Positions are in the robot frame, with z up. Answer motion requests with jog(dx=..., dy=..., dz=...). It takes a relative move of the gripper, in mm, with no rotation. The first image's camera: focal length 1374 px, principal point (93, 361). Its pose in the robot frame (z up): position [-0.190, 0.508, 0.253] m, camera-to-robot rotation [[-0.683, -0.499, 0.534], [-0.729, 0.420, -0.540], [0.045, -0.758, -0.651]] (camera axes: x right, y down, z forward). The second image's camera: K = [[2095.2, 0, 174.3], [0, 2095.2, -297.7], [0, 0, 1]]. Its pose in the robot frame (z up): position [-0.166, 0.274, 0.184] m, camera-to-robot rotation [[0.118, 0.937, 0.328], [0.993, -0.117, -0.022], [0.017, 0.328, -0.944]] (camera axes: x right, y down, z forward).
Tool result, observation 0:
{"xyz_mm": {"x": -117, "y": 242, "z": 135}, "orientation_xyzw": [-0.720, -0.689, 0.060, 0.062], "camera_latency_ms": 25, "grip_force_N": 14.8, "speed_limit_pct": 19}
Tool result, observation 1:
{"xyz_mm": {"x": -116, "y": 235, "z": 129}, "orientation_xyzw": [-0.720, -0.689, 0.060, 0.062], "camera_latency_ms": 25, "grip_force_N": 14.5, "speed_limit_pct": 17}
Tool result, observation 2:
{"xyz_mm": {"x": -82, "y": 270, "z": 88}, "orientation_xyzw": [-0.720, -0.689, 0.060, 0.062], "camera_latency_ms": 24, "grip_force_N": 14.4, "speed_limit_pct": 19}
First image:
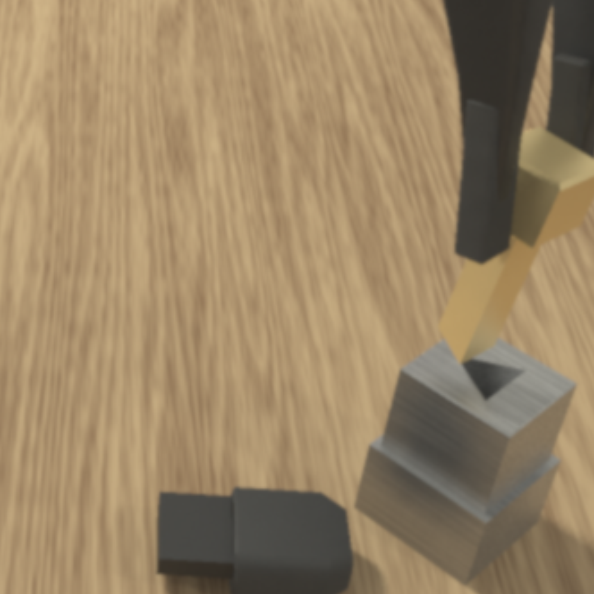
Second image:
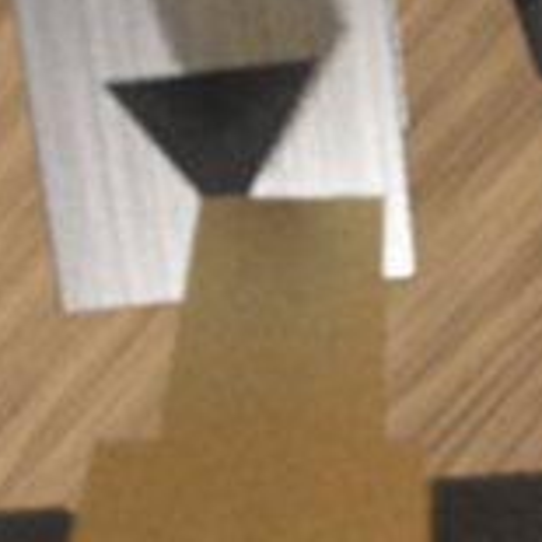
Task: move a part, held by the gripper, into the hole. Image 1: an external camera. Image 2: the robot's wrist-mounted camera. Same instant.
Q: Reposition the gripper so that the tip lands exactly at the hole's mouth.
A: jog(dx=-6, dy=-5, dz=-8)
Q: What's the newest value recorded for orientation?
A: [-0.720, -0.689, 0.060, 0.062]
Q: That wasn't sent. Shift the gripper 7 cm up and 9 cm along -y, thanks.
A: jog(dx=0, dy=-90, dz=70)
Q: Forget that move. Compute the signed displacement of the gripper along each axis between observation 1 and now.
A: {"x": 34, "y": 35, "z": -41}
